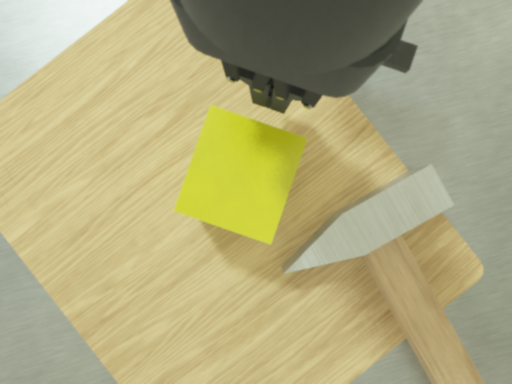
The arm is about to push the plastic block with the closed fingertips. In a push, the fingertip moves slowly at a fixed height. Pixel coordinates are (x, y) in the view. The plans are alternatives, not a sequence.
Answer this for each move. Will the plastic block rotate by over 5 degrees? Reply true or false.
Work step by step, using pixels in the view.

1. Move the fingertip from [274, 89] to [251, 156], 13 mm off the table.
Center of mass: [242, 177]
The line of the push goes through the center of mass.
That leaves almost no lever to turn it.
Answer: false

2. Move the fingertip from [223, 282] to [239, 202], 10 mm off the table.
Center of mass: [242, 177]
The line of the push goes through the center of mass.
That leaves almost no lever to turn it.
Answer: false
